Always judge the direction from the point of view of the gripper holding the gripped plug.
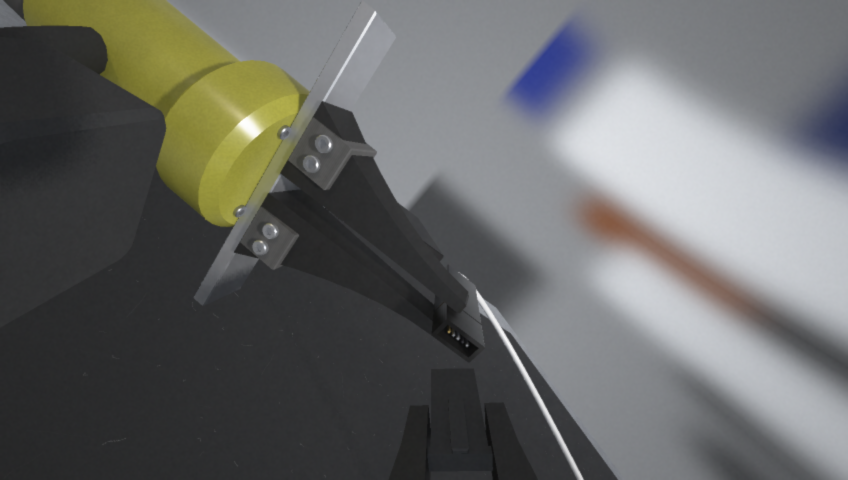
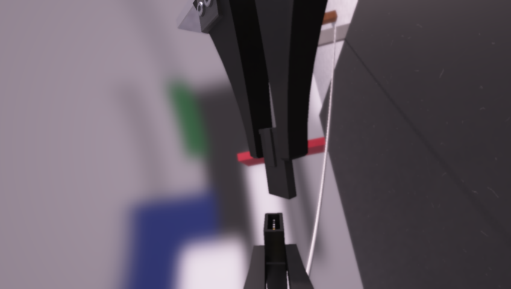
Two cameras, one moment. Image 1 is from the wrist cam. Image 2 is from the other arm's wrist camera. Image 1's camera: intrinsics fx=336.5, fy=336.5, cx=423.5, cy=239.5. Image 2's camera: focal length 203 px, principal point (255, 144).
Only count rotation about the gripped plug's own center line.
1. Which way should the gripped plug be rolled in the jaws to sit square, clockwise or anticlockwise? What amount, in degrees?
anticlockwise, 3 degrees
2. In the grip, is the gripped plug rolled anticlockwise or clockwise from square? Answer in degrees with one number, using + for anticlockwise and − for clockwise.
-3
